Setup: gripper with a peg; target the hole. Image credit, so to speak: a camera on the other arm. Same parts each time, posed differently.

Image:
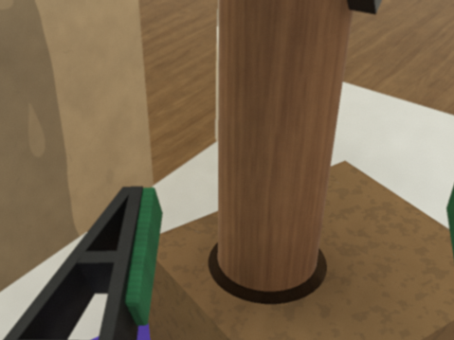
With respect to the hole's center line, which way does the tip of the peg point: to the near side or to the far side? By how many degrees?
0 deg
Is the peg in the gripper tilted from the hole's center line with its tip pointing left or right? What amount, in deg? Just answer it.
0 deg
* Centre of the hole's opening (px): (267, 262)
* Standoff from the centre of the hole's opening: 2.1 mm

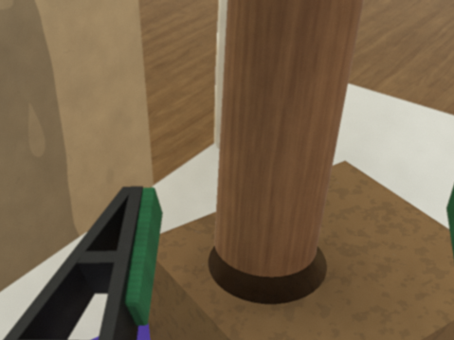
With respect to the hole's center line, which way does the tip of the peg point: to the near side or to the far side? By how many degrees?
Near side, 2 deg
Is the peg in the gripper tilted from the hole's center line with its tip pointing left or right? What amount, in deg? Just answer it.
Left, 2 deg
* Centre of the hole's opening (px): (267, 262)
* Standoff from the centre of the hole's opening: 8.4 mm

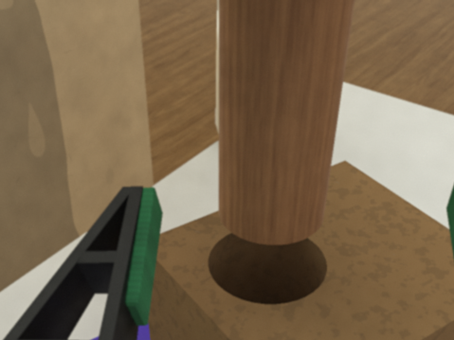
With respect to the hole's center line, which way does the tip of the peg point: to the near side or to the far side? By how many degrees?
0 deg
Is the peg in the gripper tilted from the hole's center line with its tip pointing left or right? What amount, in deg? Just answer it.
0 deg
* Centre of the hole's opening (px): (267, 262)
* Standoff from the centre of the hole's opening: 17.3 mm

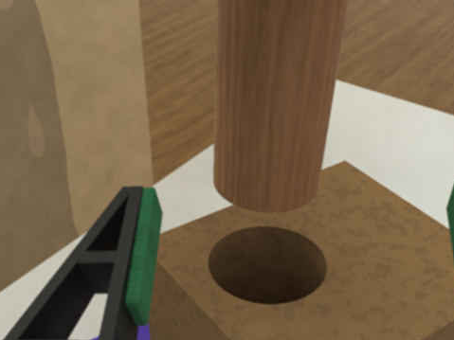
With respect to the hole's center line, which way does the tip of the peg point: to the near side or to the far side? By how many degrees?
0 deg
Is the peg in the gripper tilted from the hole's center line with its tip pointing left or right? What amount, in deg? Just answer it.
Left, 1 deg
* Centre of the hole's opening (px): (267, 262)
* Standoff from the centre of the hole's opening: 23.6 mm

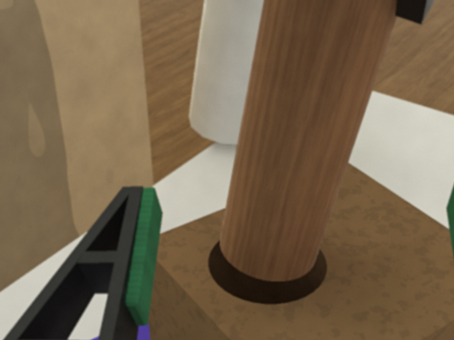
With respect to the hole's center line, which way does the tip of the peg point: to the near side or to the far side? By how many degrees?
Far side, 1 deg
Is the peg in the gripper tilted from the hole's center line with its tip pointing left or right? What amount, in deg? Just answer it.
Left, 8 deg
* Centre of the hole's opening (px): (267, 262)
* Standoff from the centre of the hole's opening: 3.1 mm

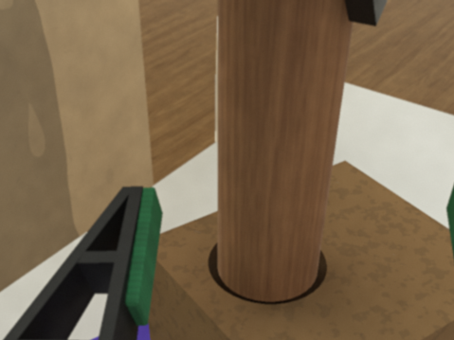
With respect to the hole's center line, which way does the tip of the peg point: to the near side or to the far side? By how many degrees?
0 deg
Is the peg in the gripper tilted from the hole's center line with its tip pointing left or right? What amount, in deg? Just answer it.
0 deg
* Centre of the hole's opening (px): (267, 262)
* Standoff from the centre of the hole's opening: 0.9 mm

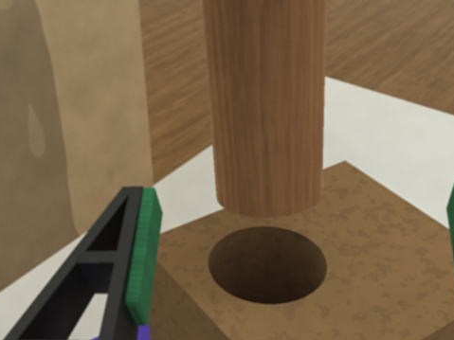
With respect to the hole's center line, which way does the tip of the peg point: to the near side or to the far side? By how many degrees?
Near side, 10 deg
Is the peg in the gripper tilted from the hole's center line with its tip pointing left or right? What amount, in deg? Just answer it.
Right, 5 deg
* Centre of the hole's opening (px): (267, 262)
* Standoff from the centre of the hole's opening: 20.9 mm

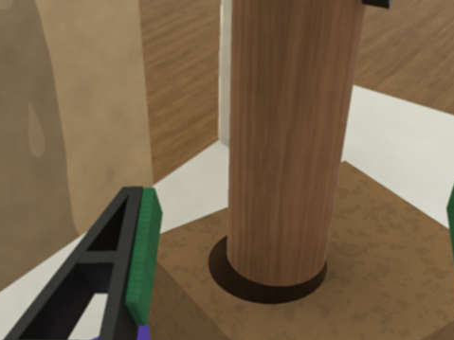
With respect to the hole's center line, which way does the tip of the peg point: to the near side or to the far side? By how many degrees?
0 deg
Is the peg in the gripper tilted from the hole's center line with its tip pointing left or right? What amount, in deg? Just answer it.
0 deg
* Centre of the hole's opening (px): (267, 262)
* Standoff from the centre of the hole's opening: 2.7 mm
